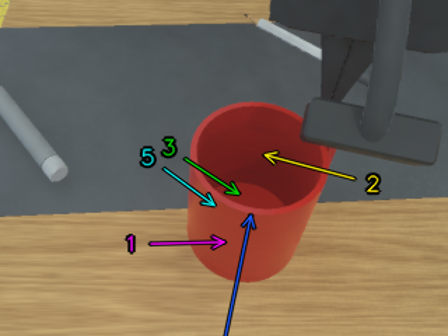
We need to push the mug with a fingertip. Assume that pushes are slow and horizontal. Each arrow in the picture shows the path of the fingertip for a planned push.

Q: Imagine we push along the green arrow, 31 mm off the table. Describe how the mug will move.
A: It slides along with almost no turn.
